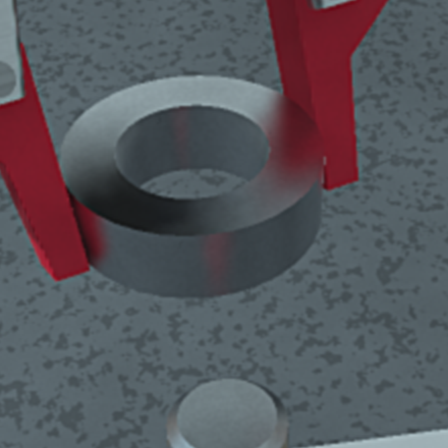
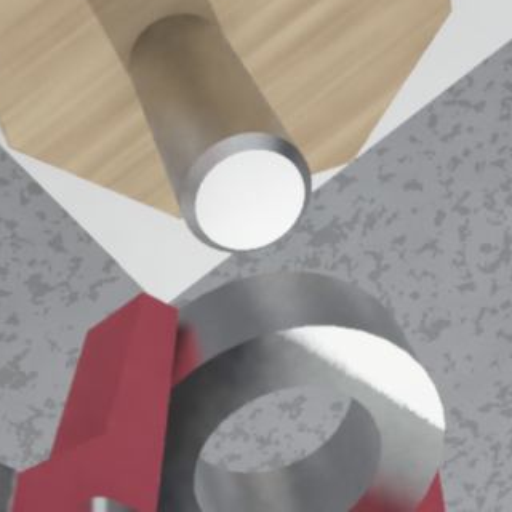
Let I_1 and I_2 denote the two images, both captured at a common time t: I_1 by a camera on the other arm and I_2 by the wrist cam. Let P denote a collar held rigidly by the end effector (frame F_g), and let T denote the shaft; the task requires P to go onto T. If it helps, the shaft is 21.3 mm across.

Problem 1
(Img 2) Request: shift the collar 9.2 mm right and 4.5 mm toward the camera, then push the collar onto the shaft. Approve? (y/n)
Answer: No. Swing the collar's tail end 2 deg right, pivoting on its leading end. Then make that move, and push it straight on.
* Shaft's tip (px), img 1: (226, 416)
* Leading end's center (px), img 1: (195, 213)
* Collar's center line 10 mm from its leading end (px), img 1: (192, 158)
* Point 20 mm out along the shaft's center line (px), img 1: (222, 336)
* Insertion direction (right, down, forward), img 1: [0.04, 0.60, 0.80]
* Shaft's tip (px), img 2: (250, 200)
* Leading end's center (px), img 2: (267, 401)
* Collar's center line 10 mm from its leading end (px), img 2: (286, 457)
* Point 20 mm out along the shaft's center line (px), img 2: (285, 269)
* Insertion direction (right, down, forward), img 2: [-0.29, -0.35, 0.89]
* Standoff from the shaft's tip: 36.8 mm
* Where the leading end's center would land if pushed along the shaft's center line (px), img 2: (206, 248)
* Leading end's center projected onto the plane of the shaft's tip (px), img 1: (207, 375)
